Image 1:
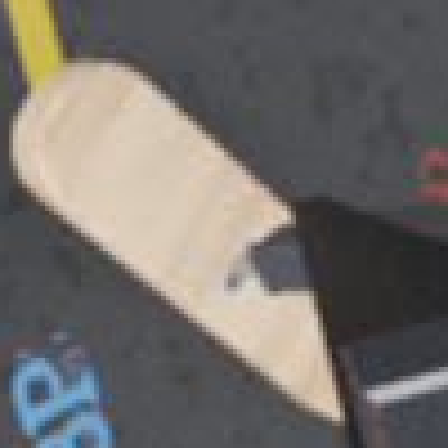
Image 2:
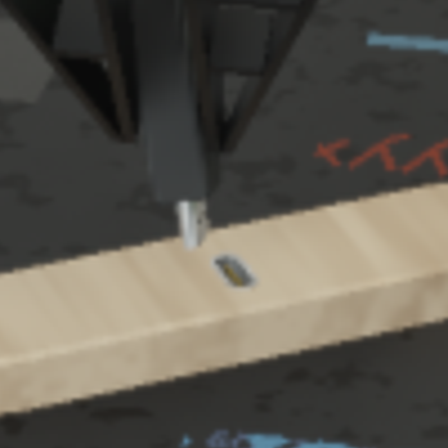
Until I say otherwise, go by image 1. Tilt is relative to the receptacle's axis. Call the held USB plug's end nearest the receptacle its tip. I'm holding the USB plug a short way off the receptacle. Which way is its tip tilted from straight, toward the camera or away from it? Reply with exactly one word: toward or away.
toward

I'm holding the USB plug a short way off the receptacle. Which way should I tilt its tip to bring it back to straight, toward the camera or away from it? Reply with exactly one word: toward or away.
away

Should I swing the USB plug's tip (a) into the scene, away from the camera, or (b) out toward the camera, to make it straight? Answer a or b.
a

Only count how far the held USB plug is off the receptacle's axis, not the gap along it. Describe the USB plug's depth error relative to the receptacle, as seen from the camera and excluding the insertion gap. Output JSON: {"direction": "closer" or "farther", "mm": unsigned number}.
{"direction": "closer", "mm": 5.9}

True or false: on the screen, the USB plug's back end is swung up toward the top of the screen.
True

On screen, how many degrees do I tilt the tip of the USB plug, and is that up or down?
16°, up

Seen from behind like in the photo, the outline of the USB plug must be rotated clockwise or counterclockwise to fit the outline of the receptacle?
counterclockwise

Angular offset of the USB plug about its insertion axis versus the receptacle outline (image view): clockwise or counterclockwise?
clockwise

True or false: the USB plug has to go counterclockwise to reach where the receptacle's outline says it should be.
True.
